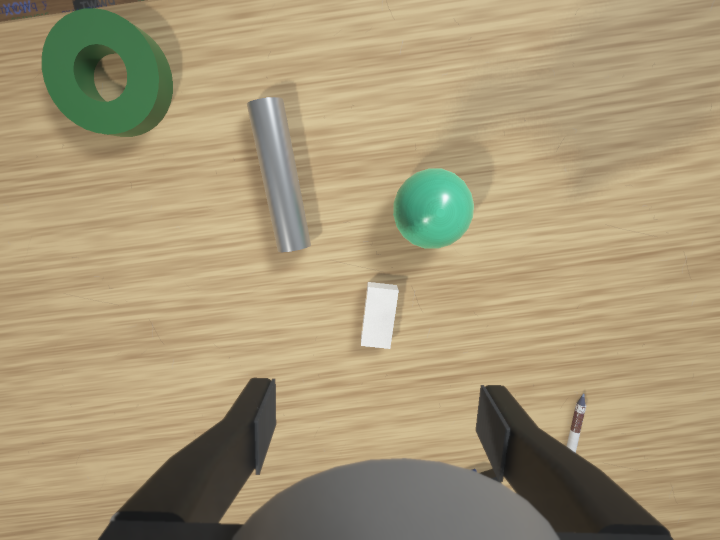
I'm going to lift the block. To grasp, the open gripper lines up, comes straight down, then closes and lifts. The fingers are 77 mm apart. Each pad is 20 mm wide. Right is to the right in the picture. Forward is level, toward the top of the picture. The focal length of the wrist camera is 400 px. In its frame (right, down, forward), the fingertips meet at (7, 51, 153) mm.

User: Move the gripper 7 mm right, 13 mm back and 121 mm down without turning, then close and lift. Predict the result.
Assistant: The fingers miss it, and close on air.

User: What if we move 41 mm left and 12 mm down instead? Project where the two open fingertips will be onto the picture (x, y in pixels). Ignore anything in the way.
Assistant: (182, 385) and (369, 391)

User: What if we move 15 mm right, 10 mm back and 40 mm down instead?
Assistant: (323, 375) and (482, 380)

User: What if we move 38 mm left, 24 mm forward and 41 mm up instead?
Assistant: (98, 406) and (387, 415)

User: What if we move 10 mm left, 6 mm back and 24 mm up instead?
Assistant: (231, 459) and (467, 466)

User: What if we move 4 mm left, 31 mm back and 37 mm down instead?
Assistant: (286, 417) and (443, 422)

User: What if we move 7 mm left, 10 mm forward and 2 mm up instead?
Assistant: (255, 380) and (463, 386)

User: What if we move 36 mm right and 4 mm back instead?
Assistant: (369, 410) and (569, 416)

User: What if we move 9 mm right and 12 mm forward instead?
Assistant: (297, 372) and (502, 378)
